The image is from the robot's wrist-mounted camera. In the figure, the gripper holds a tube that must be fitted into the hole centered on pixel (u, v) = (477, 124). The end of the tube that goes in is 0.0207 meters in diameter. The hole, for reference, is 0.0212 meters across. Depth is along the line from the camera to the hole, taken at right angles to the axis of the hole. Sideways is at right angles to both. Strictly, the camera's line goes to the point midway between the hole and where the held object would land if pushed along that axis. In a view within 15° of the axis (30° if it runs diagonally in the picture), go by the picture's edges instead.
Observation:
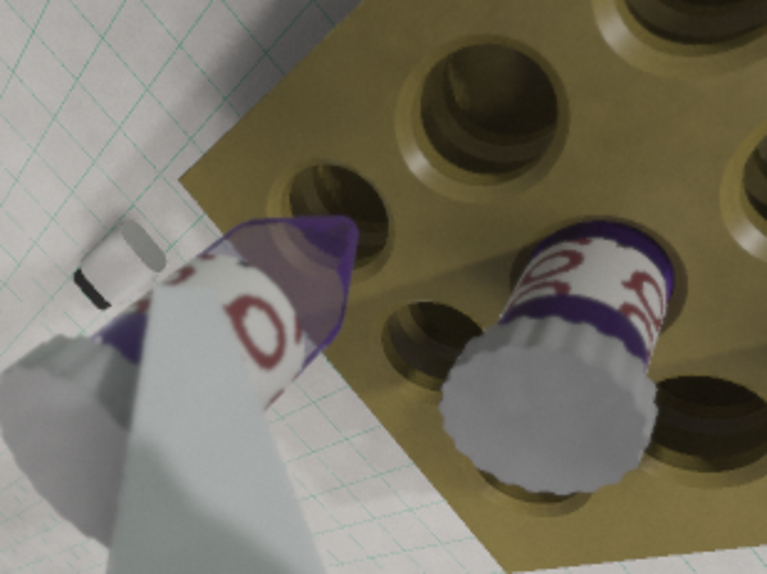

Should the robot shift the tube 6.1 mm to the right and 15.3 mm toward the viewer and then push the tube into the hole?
No. Swing the tube's back end 6° to the right, pivoting on its leading end. Then make that move, and slide it straight in.
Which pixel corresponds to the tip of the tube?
[342, 231]
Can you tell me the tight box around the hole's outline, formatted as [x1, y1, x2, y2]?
[406, 49, 554, 191]
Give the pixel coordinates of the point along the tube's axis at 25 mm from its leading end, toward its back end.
[252, 312]
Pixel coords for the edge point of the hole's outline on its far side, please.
[434, 177]
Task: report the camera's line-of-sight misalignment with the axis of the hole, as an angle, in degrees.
28
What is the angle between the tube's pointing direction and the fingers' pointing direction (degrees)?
40
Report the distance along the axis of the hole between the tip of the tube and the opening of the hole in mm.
18.1 mm
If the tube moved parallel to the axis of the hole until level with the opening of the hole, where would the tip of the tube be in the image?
[387, 176]
